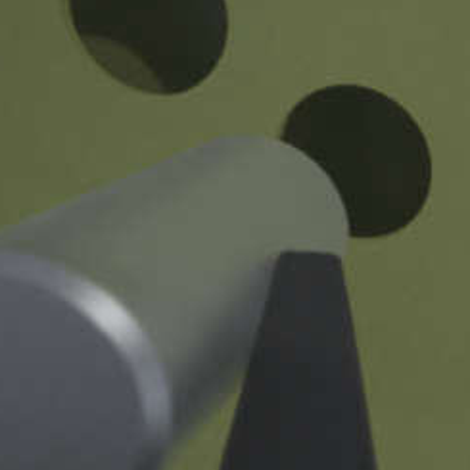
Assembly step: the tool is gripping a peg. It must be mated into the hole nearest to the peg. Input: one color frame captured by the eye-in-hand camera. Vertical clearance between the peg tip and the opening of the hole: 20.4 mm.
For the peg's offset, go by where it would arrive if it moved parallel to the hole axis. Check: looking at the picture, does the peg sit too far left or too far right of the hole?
Too far left
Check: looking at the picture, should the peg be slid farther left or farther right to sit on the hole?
Farther right
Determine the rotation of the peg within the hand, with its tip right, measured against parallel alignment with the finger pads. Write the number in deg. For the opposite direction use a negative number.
0.0
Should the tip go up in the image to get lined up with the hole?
yes
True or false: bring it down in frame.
False
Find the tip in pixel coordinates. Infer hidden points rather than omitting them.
(259, 225)
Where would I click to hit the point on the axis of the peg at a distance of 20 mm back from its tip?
(167, 290)
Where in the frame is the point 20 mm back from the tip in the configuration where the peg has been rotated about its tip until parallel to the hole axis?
(167, 290)
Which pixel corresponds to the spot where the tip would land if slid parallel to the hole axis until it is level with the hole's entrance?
(320, 181)
